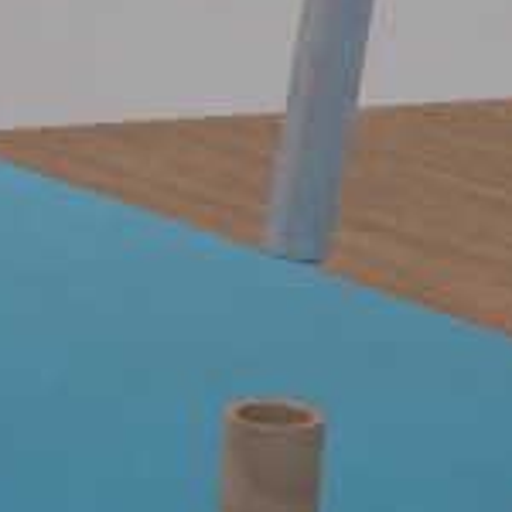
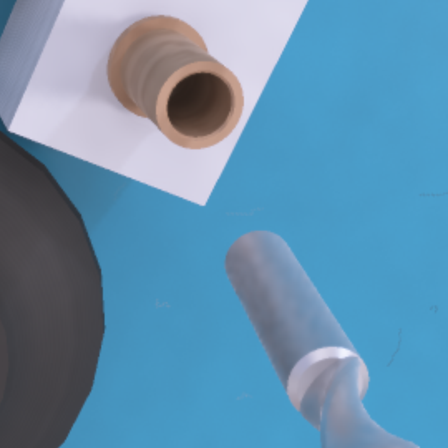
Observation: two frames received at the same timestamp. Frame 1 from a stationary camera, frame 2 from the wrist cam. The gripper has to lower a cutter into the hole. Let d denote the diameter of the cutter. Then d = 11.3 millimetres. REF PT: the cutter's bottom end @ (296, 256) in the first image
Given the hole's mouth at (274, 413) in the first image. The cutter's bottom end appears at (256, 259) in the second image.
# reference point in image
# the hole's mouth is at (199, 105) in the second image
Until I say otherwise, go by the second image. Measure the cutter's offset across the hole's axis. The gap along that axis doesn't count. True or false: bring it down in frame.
False
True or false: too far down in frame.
True
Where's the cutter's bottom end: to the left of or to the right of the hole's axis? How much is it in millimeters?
right, 7.0 mm
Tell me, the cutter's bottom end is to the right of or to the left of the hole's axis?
right
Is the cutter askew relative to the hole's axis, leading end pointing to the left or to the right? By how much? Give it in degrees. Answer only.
right, 6 degrees
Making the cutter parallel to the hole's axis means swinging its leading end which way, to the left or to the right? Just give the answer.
left
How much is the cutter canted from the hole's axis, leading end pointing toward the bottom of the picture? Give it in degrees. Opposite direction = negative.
0
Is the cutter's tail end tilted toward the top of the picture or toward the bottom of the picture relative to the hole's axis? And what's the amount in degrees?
0 degrees
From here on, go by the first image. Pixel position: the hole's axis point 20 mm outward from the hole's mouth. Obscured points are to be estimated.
(282, 288)
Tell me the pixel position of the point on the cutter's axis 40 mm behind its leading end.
(335, 17)
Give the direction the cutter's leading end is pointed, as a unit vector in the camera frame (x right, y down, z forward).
[-0.16, 0.96, 0.23]
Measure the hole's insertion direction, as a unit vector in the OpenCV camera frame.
[-0.07, 0.98, 0.20]
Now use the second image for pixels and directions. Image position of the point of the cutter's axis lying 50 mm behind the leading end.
(322, 374)
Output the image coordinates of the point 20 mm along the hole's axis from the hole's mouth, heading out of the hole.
(230, 133)
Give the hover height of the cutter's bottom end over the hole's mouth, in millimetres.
20.0 mm
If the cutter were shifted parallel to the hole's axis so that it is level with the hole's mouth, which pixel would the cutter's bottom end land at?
(225, 224)
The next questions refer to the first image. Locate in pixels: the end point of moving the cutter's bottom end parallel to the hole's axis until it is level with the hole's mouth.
(288, 373)
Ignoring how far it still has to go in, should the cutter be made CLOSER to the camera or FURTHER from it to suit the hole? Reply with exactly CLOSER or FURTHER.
CLOSER
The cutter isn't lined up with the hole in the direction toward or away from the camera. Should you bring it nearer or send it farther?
Nearer
